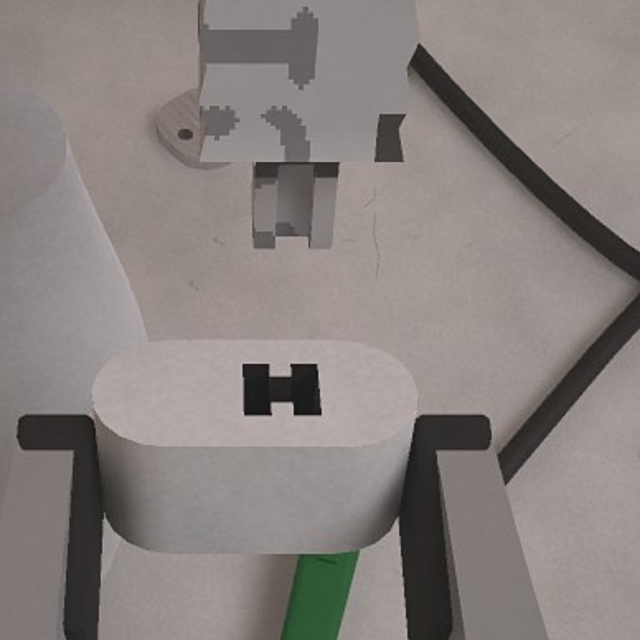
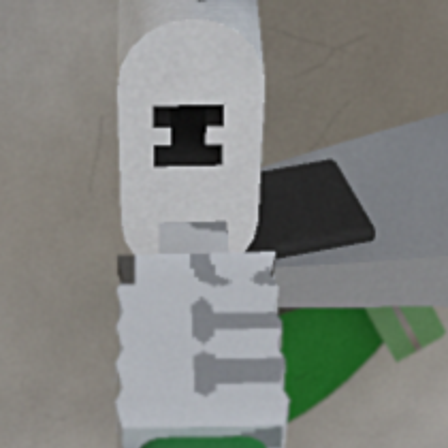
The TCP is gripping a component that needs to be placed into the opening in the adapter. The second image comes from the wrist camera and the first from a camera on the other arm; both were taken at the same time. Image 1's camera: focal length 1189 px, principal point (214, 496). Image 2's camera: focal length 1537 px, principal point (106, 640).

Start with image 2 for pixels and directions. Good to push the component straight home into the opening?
Yes. It's lined up and straight, so guide it straight in.
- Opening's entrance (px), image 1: (281, 389)
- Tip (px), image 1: (290, 226)
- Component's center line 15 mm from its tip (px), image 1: (299, 66)
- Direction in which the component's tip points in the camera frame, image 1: [0.00, 0.67, 0.74]
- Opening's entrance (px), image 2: (188, 136)
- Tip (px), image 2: (192, 248)
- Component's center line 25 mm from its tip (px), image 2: (198, 421)
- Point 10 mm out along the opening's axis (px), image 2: (190, 192)
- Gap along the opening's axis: 19.3 mm
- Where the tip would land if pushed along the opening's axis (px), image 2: (188, 136)
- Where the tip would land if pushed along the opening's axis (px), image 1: (281, 389)

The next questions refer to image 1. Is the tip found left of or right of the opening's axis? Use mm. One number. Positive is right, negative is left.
0.0
